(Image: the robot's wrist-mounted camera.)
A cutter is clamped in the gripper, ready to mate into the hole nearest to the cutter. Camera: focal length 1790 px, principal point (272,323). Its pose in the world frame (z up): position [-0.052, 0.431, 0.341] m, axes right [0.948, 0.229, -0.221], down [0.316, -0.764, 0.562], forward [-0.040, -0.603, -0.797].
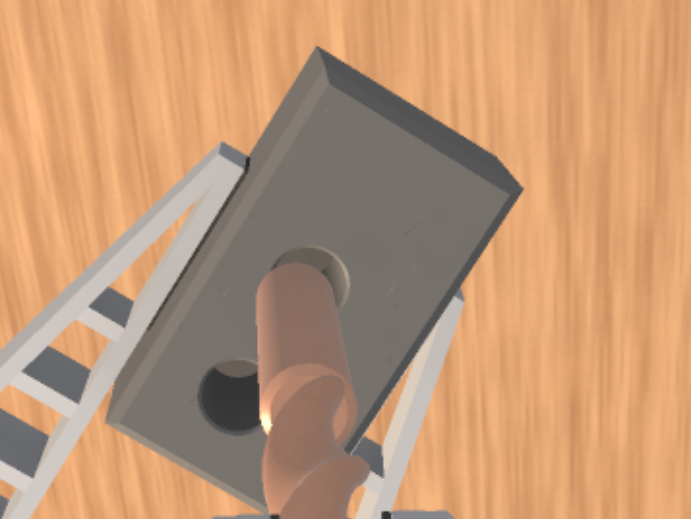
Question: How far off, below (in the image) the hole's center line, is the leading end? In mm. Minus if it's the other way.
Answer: -1.2
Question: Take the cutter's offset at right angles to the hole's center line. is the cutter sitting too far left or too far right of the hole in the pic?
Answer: too far left
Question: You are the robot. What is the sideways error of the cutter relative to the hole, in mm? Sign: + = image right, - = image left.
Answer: -2.0 mm
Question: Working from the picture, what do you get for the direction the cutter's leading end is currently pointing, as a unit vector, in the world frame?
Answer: [-0.13, -0.39, -0.91]
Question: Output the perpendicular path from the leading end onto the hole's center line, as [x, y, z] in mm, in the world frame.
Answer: [2.2, -0.6, -0.1]
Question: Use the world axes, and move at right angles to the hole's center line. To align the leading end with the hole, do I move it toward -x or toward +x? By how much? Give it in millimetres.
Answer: 2.2 mm +x
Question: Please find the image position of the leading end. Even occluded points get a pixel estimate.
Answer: (294,299)
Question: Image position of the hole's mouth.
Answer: (308,285)
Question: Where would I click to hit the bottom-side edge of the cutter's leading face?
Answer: (294,329)
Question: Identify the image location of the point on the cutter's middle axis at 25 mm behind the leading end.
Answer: (302,358)
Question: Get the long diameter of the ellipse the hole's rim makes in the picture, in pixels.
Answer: 76
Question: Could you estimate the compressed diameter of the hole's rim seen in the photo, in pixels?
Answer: 73
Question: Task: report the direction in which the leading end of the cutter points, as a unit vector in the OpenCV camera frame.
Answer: [-0.02, -0.25, 0.97]
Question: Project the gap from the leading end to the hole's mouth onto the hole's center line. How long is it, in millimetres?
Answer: Hard to tell from nearly end-on: probably 1 to 24 mm. A look from the side would help.
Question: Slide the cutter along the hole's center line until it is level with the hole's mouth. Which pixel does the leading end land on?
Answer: (292,275)
